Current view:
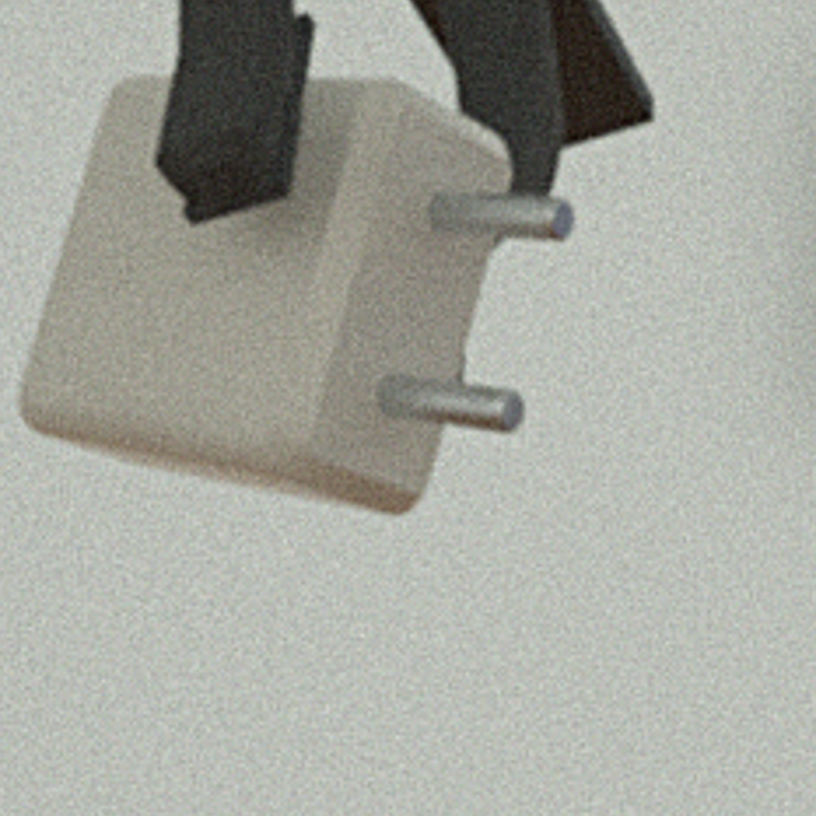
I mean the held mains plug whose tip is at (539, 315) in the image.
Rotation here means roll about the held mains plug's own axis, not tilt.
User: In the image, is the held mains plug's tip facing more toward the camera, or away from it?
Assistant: toward
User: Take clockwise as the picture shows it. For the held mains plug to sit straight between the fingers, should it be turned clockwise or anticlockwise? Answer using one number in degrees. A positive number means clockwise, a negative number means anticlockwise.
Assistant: +22
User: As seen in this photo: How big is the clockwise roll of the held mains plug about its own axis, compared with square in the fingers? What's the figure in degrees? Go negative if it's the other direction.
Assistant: -22
